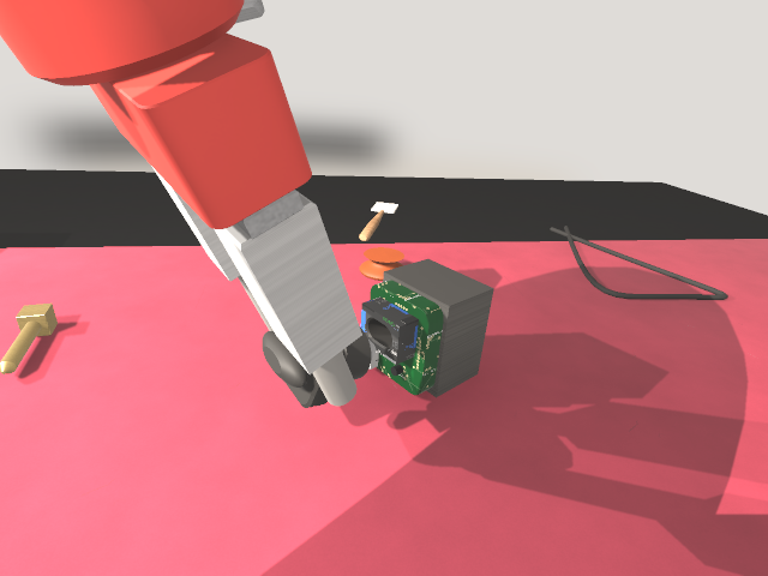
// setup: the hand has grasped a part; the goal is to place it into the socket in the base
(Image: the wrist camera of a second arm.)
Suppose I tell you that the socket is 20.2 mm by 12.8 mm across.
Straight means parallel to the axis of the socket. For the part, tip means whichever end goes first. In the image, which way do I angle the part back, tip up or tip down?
Tip up
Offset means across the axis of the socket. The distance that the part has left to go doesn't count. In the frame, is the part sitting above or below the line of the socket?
Below
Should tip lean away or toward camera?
toward
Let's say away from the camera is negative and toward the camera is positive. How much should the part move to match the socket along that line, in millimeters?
-1.8 mm
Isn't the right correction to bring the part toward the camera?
No
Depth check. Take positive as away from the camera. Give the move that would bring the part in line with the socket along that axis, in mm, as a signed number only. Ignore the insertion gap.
+1.8
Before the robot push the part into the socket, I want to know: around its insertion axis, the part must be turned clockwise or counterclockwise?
Counterclockwise
